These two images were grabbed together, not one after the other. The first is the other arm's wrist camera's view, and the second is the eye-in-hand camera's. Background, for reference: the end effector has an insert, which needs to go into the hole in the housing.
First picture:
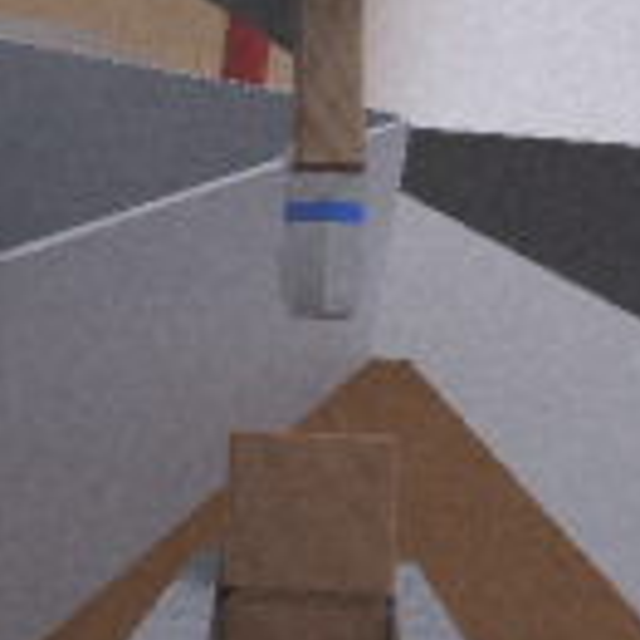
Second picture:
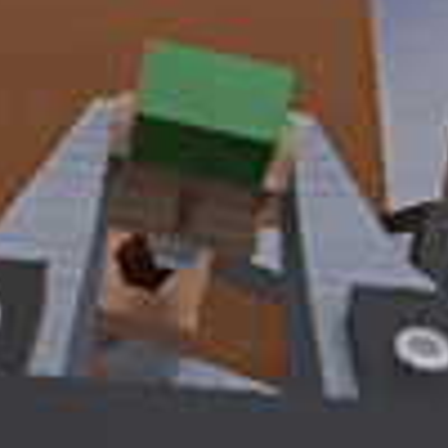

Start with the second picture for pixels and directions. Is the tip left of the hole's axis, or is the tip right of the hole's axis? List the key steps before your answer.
Tip at (178, 243), hole at (146, 260)
Gap along the axis ≈ 11.5 mm
Pushed straight in, it lands at (175, 265)
Its miss has a component of 29.5 px right
Scale that way ≈ 6.99 px/mm
Offset = 29.5 / 6.99 = 4.2 mm
=> Right

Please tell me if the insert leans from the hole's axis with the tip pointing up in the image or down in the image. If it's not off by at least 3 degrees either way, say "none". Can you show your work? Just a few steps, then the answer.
Tip at (178, 243)
50 mm back along its center line: (205, 124)
If it were straight, that would be at (194, 108)
The difference has a component of 15.5 px down in the image
At about 9.42 px/mm, that's 15.5 / 9.42 = 1.6 mm
Its back end leans asin(1.6 / 50) = 2° that way, so its tip points up in the image
=> none

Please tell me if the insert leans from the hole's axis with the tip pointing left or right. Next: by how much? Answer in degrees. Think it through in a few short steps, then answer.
Tip at (178, 243)
50 mm back along its center line: (205, 124)
If it were straight, that would be at (194, 108)
The difference has a component of 11.0 px right
At about 9.93 px/mm, that's 11.0 / 9.93 = 1.1 mm
Its back end leans asin(1.1 / 50) = 1° that way, so its tip points left
=> Left, 1 degree
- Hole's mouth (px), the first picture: (310, 432)
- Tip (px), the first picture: (320, 316)
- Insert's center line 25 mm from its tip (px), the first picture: (326, 68)
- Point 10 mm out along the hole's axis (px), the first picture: (315, 334)
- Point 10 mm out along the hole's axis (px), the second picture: (147, 240)
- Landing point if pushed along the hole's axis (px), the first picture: (315, 432)

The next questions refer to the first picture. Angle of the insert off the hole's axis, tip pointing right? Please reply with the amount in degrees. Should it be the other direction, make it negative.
1

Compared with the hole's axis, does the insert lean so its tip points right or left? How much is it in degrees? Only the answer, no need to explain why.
Right, 1 degree
